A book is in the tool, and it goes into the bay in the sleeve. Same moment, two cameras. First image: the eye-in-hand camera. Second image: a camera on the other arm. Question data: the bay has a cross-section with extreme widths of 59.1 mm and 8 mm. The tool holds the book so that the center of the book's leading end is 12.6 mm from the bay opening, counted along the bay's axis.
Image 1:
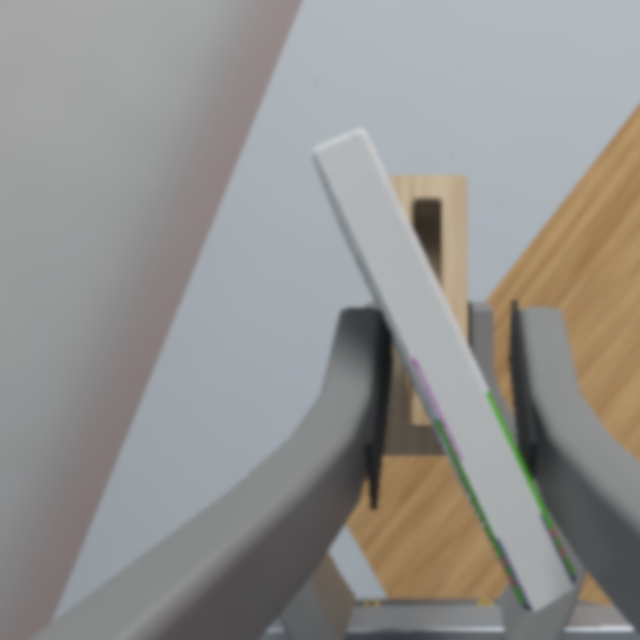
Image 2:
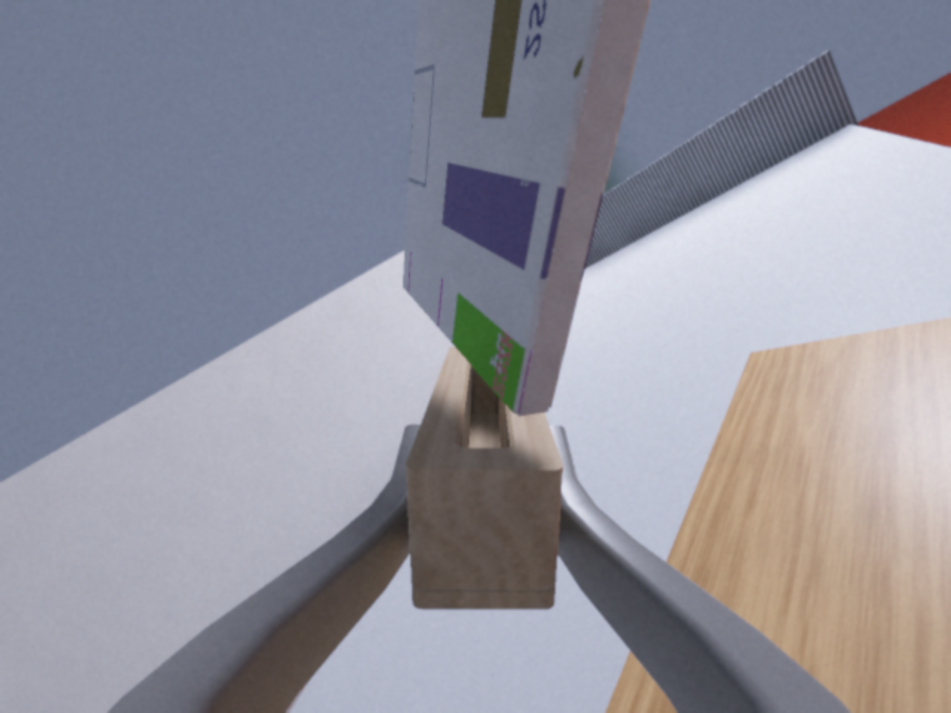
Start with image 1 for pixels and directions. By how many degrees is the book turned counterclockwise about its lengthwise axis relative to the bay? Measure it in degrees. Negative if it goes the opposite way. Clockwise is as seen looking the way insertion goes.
27
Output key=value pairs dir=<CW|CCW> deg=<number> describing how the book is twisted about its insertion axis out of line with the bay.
dir=CCW deg=27
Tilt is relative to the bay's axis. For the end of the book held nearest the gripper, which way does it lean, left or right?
right
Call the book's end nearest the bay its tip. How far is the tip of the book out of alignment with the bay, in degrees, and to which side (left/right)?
8 degrees, left
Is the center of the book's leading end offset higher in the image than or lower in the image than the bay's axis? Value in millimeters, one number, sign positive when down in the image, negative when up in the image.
6.0
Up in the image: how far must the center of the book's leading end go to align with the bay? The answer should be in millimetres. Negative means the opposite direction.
6.0
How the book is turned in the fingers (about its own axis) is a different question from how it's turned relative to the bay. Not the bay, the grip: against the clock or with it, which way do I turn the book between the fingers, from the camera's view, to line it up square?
with
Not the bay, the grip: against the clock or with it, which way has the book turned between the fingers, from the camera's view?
against
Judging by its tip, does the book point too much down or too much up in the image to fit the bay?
up
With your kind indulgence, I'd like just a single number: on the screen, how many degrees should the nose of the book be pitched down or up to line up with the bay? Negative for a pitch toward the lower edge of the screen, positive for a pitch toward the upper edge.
-11°
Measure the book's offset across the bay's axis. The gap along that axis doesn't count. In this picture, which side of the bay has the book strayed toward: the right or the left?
It has strayed toward the left.
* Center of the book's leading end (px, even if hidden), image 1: (400, 322)
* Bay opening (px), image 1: (425, 306)
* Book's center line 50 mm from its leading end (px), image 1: (417, 339)
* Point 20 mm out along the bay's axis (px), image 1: (422, 292)
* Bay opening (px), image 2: (485, 384)
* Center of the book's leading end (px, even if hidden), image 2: (458, 334)
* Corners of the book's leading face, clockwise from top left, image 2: (404, 288), (426, 288), (549, 410), (515, 415)
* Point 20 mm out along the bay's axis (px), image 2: (486, 293)
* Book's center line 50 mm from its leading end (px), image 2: (495, 27)
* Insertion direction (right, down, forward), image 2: [-0.01, 0.97, 0.26]
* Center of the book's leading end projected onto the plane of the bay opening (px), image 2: (458, 393)
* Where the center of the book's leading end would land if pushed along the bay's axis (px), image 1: (404, 329)
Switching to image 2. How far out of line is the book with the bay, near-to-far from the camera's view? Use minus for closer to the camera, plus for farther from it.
-5.8 mm
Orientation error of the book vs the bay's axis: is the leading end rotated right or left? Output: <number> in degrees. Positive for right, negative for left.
-7
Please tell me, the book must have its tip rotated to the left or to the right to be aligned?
To the right.
